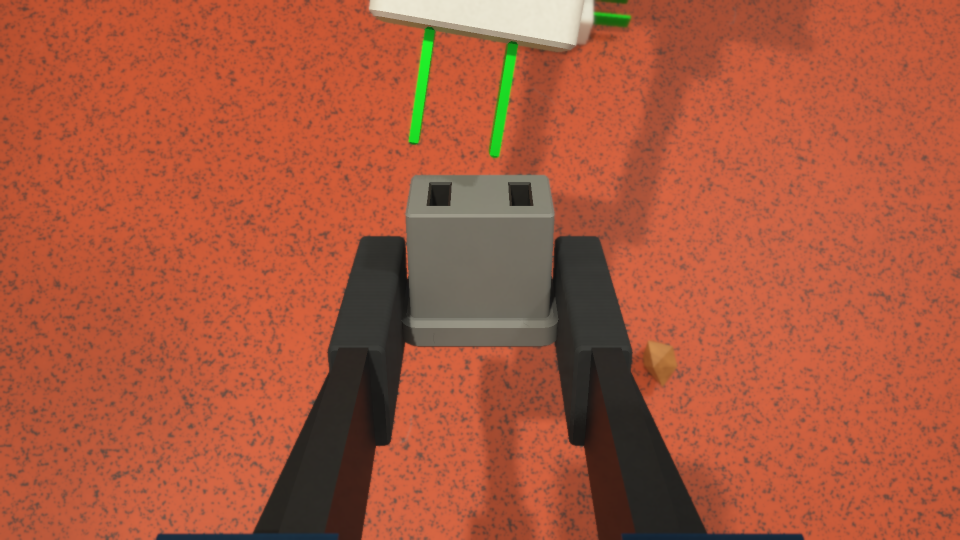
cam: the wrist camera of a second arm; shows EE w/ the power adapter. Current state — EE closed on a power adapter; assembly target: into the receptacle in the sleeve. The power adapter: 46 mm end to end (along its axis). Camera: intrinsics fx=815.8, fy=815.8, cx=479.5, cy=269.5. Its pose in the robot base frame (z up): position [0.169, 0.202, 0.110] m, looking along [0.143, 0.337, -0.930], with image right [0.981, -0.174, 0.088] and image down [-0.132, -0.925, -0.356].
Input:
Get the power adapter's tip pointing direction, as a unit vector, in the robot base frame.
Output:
[-0.26, -0.78, -0.57]
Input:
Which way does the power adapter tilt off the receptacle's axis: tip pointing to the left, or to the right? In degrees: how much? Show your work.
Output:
Tip at (453, 149)
20 mm back along its center line: (474, 19)
If it were straight, that would be at (451, 22)
The difference has a component of 22.7 px to the right
At about 6.7 px/mm, that's 22.7 / 6.7 = 3.4 mm
Its back end leans asin(3.4 / 20) = 10° that way, so its tip points to the left
Answer: Left, 10°
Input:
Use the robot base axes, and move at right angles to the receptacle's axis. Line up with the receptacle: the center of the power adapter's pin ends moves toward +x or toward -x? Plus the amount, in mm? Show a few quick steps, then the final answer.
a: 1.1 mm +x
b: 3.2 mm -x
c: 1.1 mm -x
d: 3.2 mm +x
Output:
Move to the right ≈ 4.1 mm, along [0.98, -0.16, 0.08]
Move away from the viewer ≈ -4.7 mm, along [0.17, 0.78, -0.61]
x: 4.1 × 0.98 + -4.7 × 0.17 = 3.2 mm
Answer: d
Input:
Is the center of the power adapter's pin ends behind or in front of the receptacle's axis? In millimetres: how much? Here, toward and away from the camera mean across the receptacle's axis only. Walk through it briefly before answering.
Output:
Tip at (453, 149), receptacle at (479, 193)
Gap along the axis ≈ 5.4 mm
Pushed straight in, it lands at (454, 180)
Its miss has a component of 13.0 px away from the viewer
Scale that way ≈ 2.74 px/mm
Offset = 13.0 / 2.74 = 4.7 mm
Answer: Behind, 4.7 mm
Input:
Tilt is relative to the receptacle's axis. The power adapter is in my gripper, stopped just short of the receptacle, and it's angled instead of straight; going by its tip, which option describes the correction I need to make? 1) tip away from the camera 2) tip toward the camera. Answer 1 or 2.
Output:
1
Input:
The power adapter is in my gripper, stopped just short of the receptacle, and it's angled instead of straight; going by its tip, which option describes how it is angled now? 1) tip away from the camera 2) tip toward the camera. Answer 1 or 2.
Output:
2
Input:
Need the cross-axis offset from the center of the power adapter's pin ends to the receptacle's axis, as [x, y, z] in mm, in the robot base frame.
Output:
[3.2, -4.3, 3.2]
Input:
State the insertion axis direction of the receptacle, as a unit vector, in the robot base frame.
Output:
[-0.04, -0.61, -0.79]
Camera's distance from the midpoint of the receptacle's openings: 12.9 cm
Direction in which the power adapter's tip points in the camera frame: [-0.16, 0.96, 0.23]
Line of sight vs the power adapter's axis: 85°
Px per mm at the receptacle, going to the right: 6.4
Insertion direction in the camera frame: [0.00, 0.85, 0.52]
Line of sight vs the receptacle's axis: 64°
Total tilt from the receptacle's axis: 20°
